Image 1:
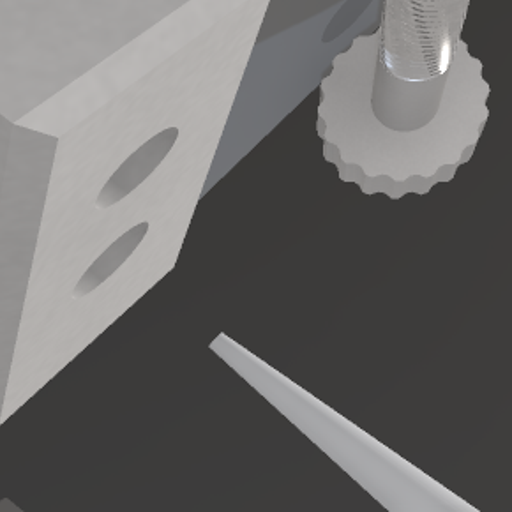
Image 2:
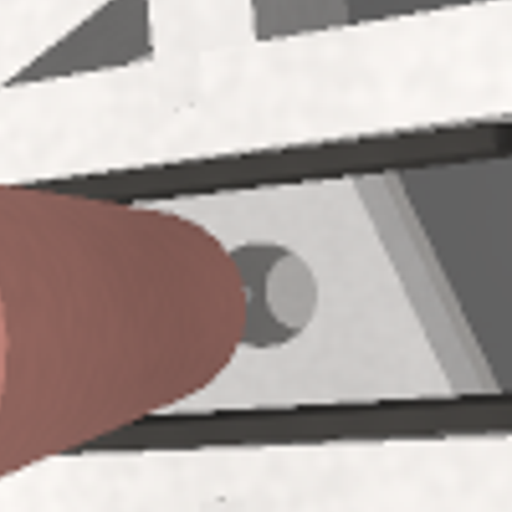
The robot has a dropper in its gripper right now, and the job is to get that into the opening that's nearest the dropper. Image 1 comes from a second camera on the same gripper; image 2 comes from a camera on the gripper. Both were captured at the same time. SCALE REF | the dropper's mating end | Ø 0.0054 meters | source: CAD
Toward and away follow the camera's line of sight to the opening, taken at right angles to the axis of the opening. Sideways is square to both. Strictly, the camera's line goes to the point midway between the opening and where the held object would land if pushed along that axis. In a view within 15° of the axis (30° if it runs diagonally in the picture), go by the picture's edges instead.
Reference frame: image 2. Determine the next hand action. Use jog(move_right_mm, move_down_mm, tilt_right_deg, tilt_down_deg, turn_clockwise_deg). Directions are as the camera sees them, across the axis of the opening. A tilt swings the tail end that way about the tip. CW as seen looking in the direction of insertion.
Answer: jog(0.2, 0.0, 0, 0, 0)

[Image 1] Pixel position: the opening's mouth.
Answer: (111, 259)

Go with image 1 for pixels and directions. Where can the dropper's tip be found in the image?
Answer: (215, 339)

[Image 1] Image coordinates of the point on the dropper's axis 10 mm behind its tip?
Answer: (333, 434)

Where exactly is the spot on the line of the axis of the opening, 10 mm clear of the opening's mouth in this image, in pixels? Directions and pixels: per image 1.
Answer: (228, 353)

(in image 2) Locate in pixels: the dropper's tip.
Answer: (241, 295)

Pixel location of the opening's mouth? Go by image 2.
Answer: (261, 295)

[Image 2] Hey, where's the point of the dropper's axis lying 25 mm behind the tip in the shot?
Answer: (186, 302)

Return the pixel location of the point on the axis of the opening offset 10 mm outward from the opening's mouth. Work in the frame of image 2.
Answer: (243, 296)

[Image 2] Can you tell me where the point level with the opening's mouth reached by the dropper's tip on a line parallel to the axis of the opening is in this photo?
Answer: (256, 294)

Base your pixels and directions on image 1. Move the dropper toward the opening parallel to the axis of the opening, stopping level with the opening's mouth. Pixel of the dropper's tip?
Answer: (113, 258)
